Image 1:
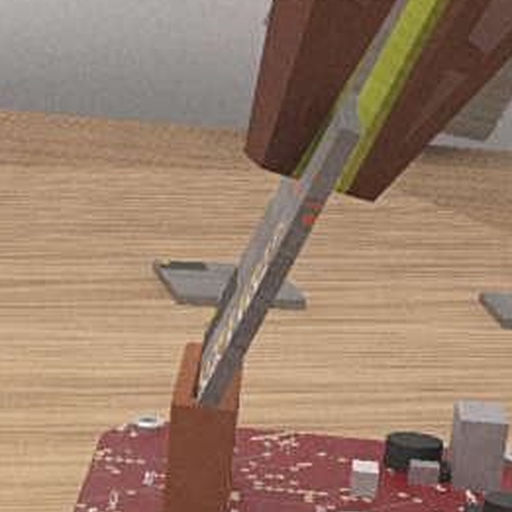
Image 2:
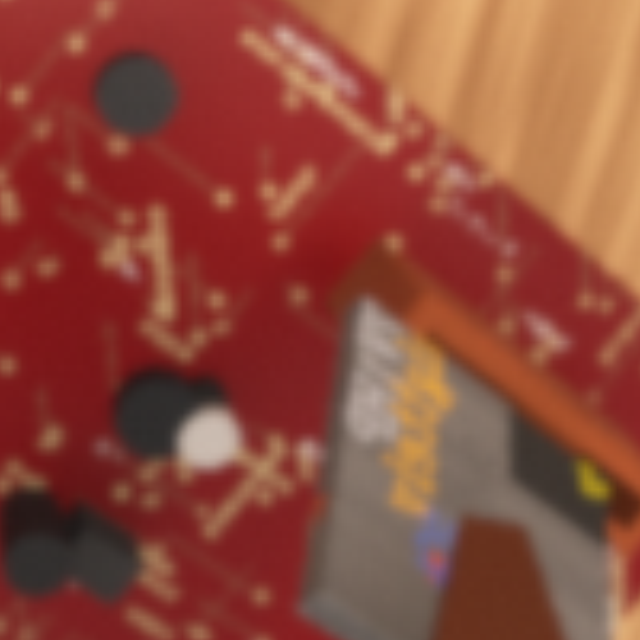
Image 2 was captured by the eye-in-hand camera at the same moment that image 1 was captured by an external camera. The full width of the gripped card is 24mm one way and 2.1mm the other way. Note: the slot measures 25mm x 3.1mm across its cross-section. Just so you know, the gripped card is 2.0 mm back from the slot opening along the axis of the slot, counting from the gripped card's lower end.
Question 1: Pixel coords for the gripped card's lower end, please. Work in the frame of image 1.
(209, 368)
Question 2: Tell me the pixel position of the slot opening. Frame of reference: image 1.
(210, 371)
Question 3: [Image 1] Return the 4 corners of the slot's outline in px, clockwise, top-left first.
(201, 346), (227, 348), (219, 400), (190, 397)
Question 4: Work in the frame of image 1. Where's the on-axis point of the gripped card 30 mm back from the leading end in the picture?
(339, 119)
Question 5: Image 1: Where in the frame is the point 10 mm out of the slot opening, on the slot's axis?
(218, 283)
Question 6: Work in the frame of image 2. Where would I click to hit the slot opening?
(533, 435)
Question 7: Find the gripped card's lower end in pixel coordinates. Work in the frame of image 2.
(479, 398)
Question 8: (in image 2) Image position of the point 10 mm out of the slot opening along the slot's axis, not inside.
(579, 491)
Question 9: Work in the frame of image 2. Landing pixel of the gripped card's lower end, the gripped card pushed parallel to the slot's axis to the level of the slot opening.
(471, 387)
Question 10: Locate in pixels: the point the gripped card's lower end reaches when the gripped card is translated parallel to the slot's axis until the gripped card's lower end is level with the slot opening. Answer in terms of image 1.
(207, 386)
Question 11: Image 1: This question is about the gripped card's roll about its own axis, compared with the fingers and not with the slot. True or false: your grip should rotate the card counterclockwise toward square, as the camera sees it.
True
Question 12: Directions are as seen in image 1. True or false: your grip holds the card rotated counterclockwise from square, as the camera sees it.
False
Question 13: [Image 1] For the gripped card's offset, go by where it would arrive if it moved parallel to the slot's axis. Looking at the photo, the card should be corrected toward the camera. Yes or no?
No
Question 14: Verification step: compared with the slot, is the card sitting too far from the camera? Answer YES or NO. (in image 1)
NO
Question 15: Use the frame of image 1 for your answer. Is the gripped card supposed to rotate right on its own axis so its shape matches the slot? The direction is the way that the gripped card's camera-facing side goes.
no
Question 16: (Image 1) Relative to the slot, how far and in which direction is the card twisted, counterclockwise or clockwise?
It's twisted 3° counterclockwise.
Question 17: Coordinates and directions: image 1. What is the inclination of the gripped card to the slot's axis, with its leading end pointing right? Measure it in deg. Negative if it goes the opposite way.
-21
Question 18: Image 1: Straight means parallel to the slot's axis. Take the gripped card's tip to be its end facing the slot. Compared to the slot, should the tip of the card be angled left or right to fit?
Right.
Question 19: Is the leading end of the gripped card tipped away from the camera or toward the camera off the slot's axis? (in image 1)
away
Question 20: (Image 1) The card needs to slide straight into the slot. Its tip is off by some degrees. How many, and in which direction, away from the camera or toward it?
6 degrees, away from the camera.
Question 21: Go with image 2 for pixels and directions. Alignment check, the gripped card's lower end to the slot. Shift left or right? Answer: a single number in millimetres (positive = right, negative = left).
5.1
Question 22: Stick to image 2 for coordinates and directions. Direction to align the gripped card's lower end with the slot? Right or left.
right
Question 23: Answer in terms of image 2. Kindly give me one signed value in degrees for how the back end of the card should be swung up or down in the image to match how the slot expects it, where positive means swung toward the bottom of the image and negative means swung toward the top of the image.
-12°
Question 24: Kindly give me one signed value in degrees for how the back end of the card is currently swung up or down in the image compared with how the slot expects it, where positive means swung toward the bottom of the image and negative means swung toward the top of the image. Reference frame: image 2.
+12°
